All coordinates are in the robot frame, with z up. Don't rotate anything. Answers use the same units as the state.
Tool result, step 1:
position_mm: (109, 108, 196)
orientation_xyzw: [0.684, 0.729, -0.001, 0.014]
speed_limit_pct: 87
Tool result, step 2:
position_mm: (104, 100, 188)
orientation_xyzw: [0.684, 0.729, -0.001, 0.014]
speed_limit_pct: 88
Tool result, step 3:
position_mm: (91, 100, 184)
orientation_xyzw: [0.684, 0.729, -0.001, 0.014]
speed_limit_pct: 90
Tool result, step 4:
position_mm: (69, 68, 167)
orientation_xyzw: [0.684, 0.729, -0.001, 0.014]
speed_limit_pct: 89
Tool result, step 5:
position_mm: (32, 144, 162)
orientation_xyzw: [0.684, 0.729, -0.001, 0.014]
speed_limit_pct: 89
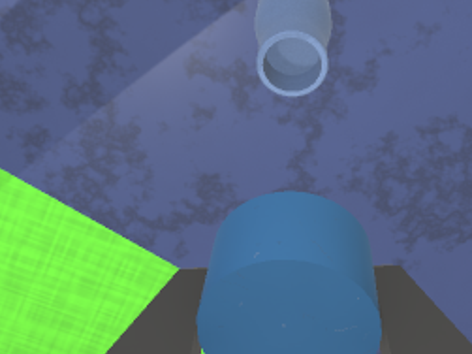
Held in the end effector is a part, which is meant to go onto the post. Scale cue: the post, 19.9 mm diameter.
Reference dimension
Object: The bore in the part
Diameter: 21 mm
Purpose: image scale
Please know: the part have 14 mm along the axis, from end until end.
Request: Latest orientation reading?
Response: [0.684, 0.729, -0.001, 0.014]
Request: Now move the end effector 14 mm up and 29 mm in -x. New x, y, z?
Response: (3, 144, 176)
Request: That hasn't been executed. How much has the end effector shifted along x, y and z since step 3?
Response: (-59, 44, -22)
